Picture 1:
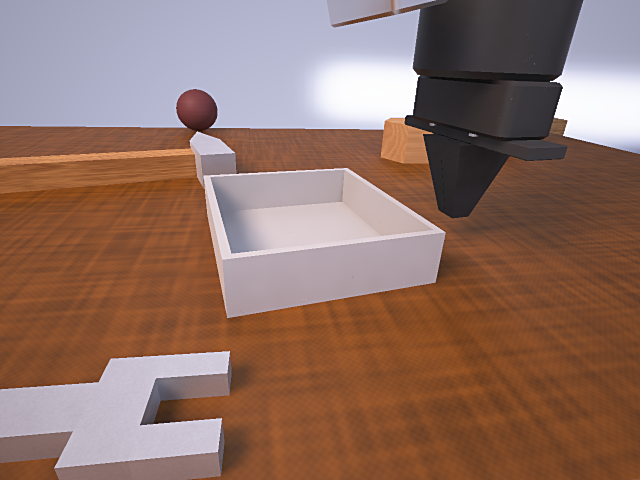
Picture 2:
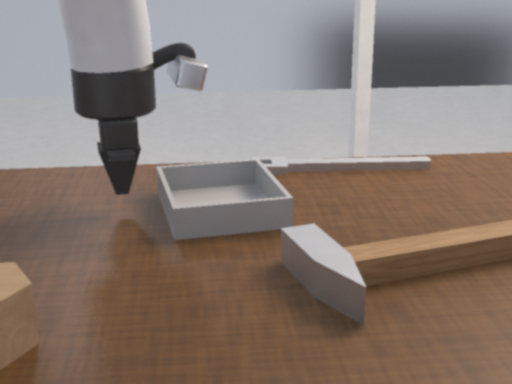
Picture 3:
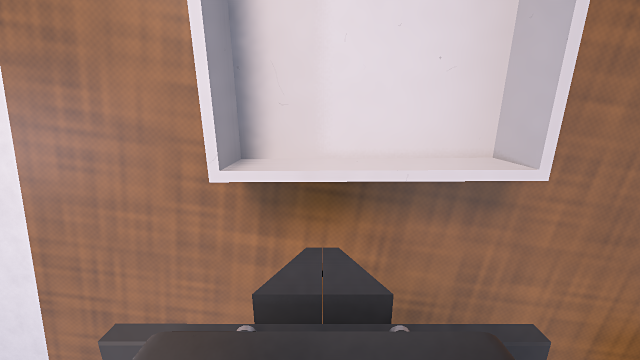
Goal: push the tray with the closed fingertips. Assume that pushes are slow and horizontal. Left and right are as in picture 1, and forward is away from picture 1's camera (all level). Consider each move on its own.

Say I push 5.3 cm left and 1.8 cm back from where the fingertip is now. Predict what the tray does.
It slides, and turns clockwise by about 5° (seen from above).

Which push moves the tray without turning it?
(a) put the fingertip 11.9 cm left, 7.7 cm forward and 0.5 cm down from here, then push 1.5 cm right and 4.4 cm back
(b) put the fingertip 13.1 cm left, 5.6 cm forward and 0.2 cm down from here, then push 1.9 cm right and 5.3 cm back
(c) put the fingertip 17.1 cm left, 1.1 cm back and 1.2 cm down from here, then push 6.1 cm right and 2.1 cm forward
(a)

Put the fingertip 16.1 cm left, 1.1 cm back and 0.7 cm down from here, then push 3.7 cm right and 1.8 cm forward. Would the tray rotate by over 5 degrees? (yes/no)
yes

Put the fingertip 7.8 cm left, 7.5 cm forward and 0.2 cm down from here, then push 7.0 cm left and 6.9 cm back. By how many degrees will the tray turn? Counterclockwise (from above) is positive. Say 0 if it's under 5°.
19

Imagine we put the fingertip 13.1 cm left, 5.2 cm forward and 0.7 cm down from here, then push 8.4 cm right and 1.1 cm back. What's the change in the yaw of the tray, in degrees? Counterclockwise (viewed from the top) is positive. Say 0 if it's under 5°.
-20

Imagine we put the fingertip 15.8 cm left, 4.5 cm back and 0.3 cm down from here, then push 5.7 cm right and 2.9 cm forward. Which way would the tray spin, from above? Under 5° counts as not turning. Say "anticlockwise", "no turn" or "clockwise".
no turn

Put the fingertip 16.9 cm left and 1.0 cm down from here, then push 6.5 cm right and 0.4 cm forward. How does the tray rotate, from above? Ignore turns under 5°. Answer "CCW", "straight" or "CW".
CW

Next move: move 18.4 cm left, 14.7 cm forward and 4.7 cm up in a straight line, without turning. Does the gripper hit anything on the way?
No
